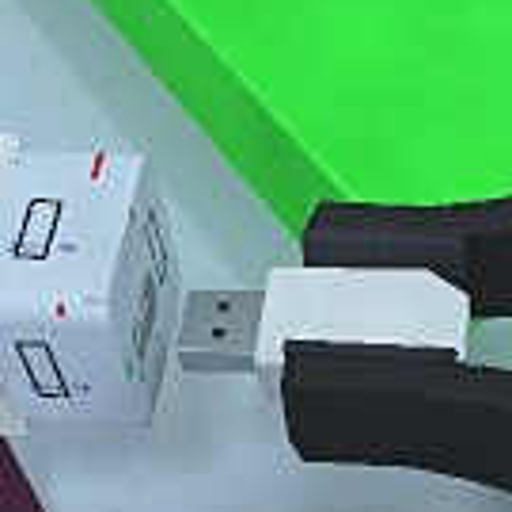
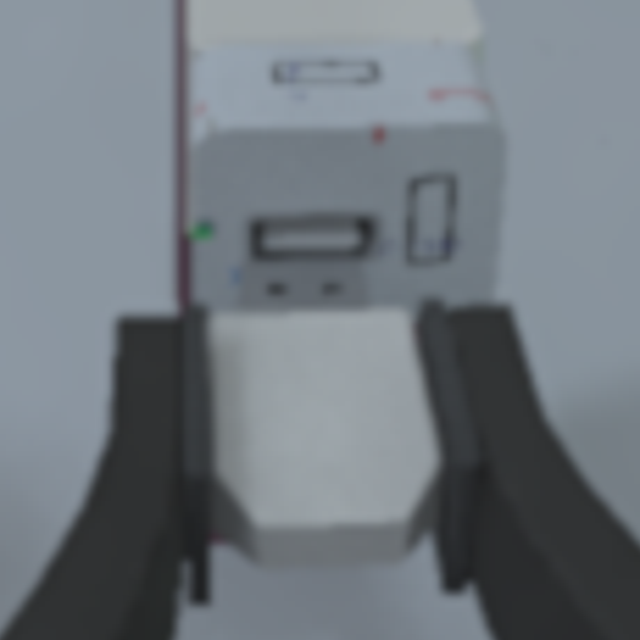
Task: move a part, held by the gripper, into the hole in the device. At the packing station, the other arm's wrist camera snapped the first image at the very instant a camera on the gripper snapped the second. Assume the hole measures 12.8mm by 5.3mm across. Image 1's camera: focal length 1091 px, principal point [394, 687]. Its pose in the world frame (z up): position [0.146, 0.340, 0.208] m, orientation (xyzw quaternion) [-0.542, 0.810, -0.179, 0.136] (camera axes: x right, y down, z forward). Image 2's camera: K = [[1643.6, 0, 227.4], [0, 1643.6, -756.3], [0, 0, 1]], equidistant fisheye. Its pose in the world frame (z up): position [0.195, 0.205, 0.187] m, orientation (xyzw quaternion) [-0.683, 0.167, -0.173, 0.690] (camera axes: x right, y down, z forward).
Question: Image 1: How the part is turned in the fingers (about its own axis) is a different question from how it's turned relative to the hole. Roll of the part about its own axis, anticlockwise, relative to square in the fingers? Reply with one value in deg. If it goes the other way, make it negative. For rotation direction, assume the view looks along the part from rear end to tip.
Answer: 0.0
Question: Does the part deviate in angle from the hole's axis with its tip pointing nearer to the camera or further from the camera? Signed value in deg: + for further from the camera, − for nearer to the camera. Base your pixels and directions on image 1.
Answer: 0.8
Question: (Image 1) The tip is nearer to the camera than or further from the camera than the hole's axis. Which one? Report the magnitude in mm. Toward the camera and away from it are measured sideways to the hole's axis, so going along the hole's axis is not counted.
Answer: 0.8 mm nearer
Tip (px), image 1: [186, 330]
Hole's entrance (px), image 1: [145, 318]
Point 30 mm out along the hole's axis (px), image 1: [345, 326]
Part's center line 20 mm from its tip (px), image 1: [319, 333]
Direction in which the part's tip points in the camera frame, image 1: [-1.00, -0.05, 0.08]
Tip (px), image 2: [300, 276]
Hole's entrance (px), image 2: [312, 239]
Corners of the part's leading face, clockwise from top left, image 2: [240, 260], [361, 256], [359, 291], [239, 295]
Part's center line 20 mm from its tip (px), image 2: [314, 392]
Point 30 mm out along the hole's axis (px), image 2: [335, 416]
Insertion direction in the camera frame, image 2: [-0.02, 0.01, 1.00]
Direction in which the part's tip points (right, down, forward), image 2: [-0.02, 0.03, 1.00]
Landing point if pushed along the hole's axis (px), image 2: [296, 242]
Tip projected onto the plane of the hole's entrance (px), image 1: [144, 328]
